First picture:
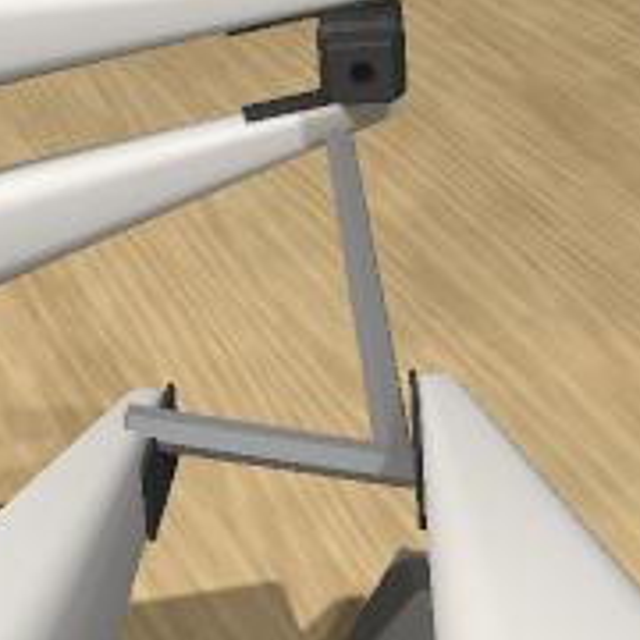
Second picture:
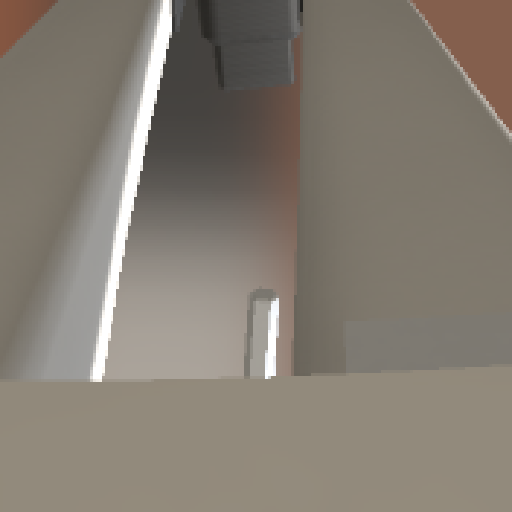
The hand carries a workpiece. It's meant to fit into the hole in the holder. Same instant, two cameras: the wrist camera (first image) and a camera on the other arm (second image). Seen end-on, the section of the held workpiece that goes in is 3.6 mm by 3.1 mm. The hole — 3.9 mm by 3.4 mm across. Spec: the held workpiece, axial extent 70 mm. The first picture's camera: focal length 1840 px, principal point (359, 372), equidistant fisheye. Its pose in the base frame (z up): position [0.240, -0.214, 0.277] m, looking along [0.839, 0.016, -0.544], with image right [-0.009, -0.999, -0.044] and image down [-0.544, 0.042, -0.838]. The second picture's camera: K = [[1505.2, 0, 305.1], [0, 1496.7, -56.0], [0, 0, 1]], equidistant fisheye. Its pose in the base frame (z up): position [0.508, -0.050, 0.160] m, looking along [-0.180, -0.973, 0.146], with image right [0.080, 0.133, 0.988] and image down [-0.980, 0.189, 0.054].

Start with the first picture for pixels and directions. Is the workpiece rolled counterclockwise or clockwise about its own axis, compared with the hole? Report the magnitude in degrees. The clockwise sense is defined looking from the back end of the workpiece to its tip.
Unclear from this view: probably between 22° clockwise and 8° counterclockwise. I'd look again from closer, or from another side.
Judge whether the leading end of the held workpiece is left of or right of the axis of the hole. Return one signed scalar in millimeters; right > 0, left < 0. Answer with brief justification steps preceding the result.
Tip at (339, 140), hole at (362, 74)
Gap along the axis ≈ 25.5 mm
Pushed straight in, it lands at (341, 83)
Its miss has a component of 21.2 px left
Scale that way ≈ 7.62 px/mm
Offset = 21.2 / 7.62 = 2.8 mm
Final answer: -2.8
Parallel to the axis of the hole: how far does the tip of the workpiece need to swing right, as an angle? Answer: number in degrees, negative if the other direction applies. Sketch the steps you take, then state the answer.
Tip at (339, 140)
50 mm back along its center line: (377, 359)
If it were straight, that would be at (335, 301)
The difference has a component of 42.4 px right
At about 10.66 px/mm, that's 42.4 / 10.66 = 4.0 mm
Its back end leans asin(4.0 / 50) = 5° that way, so its tip points left
Final answer: 5
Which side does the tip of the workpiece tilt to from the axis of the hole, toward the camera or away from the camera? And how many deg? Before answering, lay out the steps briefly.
If it were straight, the workpiece would be seen about 17° from end-on
It's seen about 25° from end-on
Its back end leans 25 - 17 = 8° away from the camera, so its tip points toward the camera
Final answer: toward, 8°
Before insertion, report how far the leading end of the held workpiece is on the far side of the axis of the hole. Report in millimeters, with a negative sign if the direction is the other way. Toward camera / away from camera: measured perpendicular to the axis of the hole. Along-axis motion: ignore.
1.2
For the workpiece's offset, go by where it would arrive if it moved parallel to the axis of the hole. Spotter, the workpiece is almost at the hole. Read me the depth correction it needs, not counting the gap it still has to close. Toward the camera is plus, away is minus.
+1.2 mm
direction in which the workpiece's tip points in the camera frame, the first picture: [-0.08, -0.52, 0.85]
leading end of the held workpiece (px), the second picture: (264, 294)
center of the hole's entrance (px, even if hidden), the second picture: (254, 77)
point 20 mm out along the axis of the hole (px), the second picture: (267, 240)
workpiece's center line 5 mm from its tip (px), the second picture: (262, 331)
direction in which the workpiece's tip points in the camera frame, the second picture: [0.07, -0.96, -0.25]
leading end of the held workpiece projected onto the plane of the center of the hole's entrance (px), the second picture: (247, 85)
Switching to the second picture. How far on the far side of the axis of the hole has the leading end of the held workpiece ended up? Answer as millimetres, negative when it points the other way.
-2.9
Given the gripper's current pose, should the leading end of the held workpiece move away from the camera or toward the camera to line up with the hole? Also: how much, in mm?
away, 2.9 mm
